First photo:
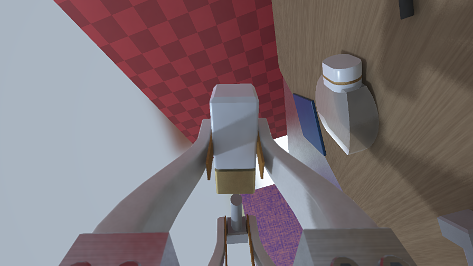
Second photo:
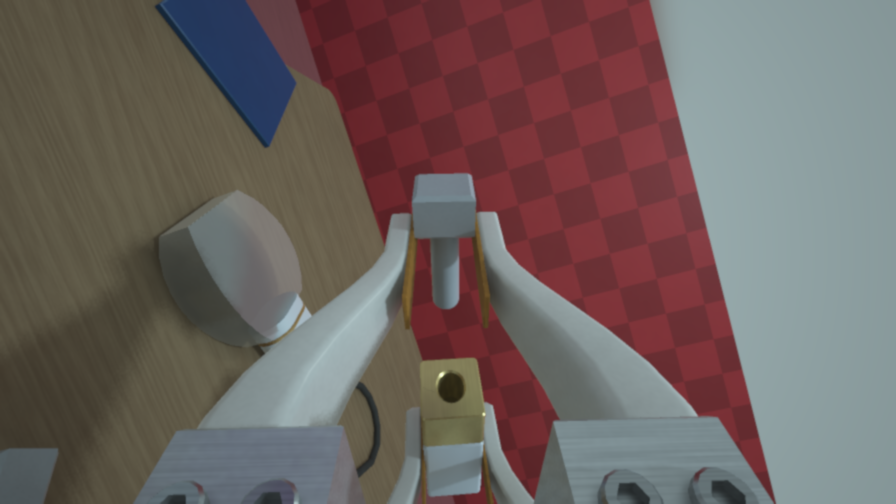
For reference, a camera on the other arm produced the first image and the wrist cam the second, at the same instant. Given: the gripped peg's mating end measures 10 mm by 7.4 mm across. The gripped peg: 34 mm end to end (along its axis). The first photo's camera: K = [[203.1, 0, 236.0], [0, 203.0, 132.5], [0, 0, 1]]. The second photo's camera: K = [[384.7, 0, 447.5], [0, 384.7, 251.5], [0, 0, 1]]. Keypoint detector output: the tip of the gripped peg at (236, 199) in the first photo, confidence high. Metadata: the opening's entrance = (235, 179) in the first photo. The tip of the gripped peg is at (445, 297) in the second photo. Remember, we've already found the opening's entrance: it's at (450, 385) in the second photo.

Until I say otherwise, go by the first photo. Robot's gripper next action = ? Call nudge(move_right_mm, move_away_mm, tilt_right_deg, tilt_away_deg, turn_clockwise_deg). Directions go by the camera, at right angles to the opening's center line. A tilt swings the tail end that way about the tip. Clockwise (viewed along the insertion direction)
nudge(-0.4, -10.6, 0, 0, -3)

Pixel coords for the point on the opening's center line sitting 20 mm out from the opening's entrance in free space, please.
(235, 206)

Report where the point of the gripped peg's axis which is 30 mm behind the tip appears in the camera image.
(236, 230)

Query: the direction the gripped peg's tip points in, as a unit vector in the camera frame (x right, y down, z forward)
[-0.01, -0.88, -0.48]

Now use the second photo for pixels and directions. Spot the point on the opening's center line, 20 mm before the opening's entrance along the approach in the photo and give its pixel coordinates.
(450, 338)

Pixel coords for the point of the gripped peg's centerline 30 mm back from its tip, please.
(443, 201)

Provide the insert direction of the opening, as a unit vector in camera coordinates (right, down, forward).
[0.01, 0.82, 0.57]

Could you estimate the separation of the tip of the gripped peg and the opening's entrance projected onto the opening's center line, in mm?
25.5 mm

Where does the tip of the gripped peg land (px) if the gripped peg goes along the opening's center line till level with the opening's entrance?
(447, 357)

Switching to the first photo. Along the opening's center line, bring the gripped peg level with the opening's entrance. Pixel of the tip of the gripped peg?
(235, 166)
